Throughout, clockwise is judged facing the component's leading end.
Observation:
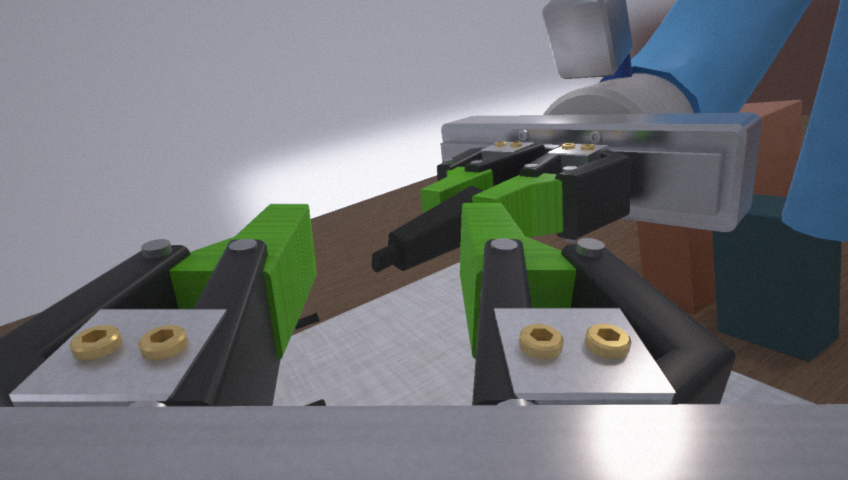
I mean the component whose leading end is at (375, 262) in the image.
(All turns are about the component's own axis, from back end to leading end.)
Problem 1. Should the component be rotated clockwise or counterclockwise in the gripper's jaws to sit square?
Counterclockwise
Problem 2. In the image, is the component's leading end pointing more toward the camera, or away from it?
Toward
